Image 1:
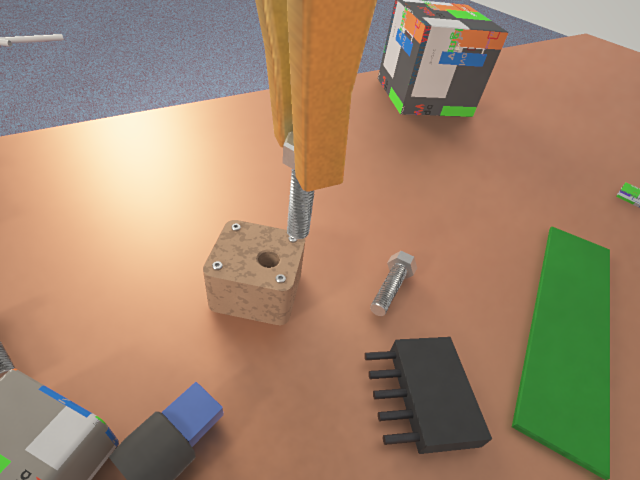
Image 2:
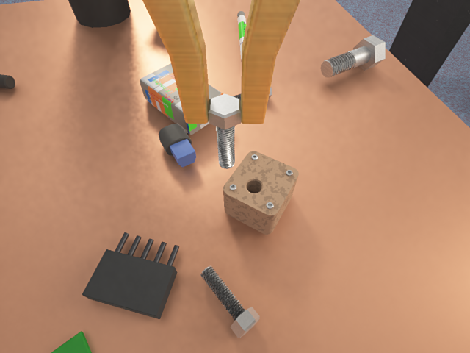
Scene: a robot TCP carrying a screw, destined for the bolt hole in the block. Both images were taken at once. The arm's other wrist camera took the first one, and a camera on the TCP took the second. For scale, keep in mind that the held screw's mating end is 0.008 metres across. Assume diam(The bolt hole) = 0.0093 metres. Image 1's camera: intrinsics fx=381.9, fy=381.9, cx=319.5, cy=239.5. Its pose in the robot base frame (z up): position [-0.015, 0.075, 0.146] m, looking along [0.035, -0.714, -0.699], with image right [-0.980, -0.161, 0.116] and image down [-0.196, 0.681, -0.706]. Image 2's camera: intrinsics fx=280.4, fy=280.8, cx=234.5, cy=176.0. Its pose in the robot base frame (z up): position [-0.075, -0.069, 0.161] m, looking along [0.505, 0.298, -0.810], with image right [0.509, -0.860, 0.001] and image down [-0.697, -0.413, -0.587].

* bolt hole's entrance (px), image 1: x=268, y=258
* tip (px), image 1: x=297, y=232
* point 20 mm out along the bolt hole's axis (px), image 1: x=270, y=223
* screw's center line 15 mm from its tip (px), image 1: x=301, y=198
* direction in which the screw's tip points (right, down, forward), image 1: [-0.12, 0.71, 0.70]
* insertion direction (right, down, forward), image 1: [-0.12, 0.71, 0.70]
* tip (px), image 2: x=226, y=163
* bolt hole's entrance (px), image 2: x=254, y=186
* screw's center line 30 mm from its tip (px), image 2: x=225, y=116
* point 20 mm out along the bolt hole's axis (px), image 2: x=256, y=164
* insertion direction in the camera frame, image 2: [0.00, 0.59, 0.81]
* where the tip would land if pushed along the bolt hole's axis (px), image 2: x=227, y=194
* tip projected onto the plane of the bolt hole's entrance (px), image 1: x=292, y=282
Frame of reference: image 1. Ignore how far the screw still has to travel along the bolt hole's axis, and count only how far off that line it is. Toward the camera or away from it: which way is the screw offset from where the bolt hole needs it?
Toward
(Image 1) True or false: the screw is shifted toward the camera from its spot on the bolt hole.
True
